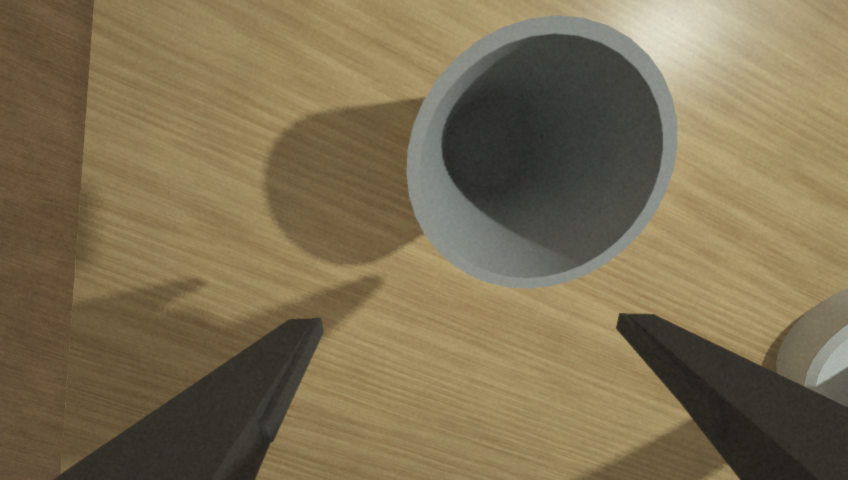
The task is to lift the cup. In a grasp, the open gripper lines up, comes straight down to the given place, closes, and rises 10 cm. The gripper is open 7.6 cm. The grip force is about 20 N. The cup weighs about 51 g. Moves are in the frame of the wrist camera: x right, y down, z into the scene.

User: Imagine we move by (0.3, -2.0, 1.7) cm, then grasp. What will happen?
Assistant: A finger hits the cup on the way in.

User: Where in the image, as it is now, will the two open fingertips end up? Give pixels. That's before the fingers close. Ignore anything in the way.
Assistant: (348, 246) and (594, 242)
